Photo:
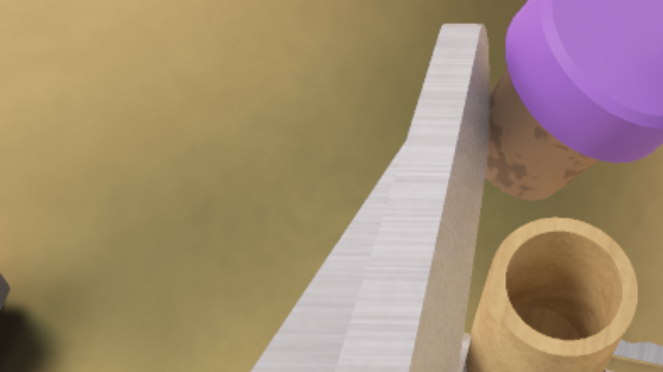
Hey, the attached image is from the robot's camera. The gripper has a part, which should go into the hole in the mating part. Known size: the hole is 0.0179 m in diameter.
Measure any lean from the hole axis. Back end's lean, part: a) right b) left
a
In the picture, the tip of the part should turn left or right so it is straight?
right
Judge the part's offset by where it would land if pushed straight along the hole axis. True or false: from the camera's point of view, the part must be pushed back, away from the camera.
False
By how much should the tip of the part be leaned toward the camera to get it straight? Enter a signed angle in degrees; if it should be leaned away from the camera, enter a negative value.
-7°
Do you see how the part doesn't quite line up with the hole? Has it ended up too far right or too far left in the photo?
It's ended up too far left.
